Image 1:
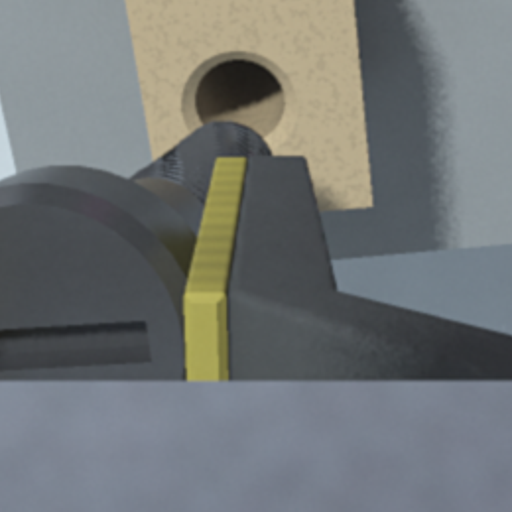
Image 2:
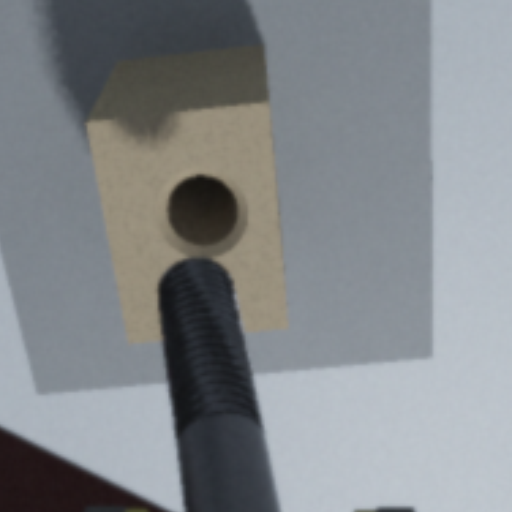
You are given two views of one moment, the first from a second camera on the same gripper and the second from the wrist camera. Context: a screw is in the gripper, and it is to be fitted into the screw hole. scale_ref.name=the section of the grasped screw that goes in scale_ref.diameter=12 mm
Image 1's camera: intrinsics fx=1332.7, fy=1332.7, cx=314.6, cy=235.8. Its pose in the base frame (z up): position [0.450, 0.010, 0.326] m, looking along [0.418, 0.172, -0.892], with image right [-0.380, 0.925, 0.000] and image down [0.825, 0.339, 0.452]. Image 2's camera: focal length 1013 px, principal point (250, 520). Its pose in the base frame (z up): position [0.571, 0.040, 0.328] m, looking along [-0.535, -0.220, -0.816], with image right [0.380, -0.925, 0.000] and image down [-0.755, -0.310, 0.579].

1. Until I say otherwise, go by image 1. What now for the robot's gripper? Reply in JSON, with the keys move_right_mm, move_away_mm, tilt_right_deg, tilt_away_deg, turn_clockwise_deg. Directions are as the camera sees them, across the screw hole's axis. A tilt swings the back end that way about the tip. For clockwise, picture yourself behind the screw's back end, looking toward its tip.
{"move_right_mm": 0.3, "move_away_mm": 2.4, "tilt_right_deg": 10, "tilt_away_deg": 12, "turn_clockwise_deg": 0}

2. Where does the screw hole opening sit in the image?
(239, 106)

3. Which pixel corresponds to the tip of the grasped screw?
(227, 169)

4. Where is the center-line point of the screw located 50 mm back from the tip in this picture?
(105, 285)

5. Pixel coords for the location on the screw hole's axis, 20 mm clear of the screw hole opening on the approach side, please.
(231, 166)

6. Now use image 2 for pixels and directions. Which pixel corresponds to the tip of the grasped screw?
(195, 288)

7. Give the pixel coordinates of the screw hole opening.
(202, 214)

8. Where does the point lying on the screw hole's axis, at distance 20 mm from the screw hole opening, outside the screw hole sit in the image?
(197, 257)

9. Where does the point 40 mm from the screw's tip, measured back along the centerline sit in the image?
(226, 479)

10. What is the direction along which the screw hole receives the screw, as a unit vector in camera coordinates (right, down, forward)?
[0.00, -0.58, 0.82]

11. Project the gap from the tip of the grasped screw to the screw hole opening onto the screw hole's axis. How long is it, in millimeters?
26.3 mm

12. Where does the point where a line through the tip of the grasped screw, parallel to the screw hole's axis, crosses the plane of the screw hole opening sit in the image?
(202, 228)

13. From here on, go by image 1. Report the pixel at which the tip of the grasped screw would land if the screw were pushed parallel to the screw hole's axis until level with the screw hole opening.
(239, 89)
